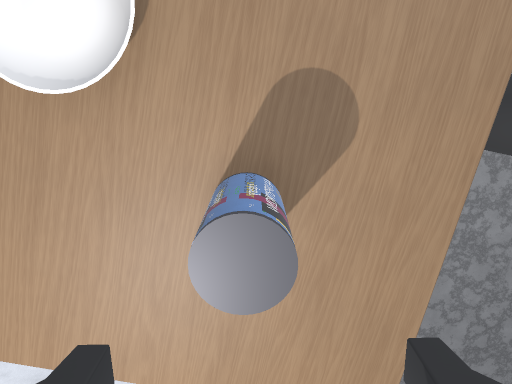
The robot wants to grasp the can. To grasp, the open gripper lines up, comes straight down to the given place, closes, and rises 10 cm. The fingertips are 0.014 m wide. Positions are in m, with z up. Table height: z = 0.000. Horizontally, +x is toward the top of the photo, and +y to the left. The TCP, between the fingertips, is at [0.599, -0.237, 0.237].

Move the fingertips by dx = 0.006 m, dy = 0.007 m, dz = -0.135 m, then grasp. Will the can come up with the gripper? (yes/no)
no
